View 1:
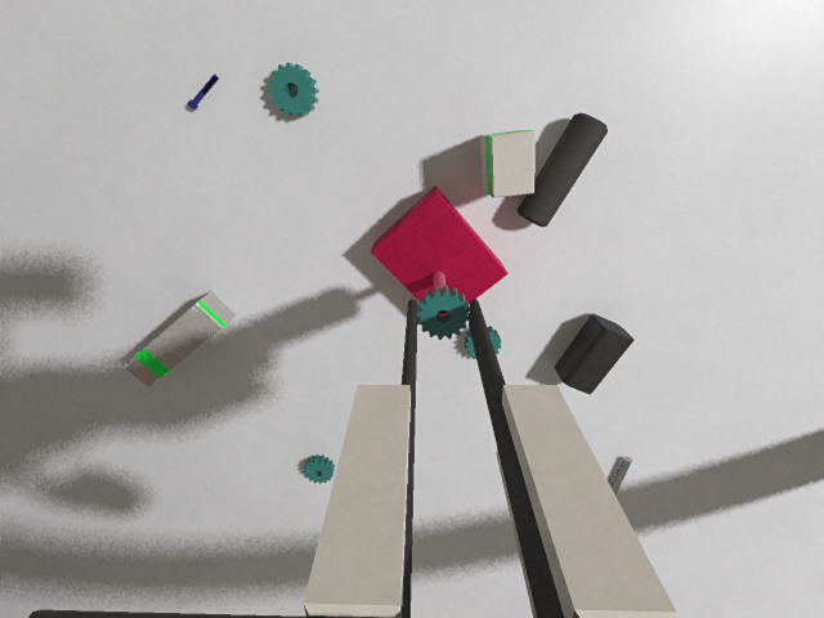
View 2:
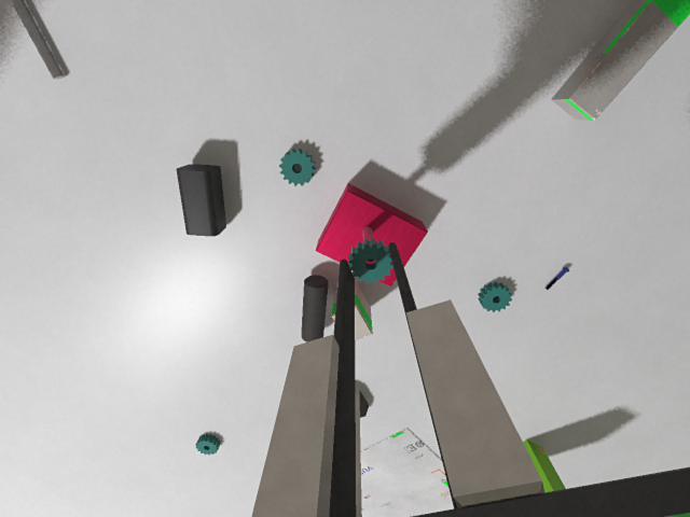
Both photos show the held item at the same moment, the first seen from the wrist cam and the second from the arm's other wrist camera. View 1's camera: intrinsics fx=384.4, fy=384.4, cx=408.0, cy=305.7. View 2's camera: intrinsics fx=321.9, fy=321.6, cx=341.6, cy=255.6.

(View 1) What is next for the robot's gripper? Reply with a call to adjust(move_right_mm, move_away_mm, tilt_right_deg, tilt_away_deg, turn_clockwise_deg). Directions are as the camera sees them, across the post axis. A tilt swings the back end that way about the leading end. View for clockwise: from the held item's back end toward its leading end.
adjust(0.0, 0.0, 0, 0, 0)
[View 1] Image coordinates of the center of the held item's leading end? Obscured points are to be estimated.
[442, 309]
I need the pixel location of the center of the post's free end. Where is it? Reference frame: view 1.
[442, 308]
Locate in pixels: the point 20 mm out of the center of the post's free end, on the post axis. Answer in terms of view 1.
[444, 328]
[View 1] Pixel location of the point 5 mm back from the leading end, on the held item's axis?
[443, 313]
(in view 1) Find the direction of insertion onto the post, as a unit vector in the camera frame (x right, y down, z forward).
[0.03, -0.42, 0.91]
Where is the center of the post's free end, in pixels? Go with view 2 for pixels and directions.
[370, 257]
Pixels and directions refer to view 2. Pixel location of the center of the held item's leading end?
[370, 258]
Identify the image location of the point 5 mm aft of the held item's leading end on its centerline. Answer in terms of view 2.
[370, 262]
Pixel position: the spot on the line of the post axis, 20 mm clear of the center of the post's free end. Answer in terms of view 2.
[372, 274]
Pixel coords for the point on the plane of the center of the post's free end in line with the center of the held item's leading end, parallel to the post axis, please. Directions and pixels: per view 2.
[370, 257]
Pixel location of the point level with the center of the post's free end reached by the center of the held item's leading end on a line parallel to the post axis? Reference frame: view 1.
[442, 308]
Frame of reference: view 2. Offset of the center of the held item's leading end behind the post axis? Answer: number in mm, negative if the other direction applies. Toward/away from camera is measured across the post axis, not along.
0
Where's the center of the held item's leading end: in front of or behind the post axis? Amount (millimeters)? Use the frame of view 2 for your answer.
0 mm
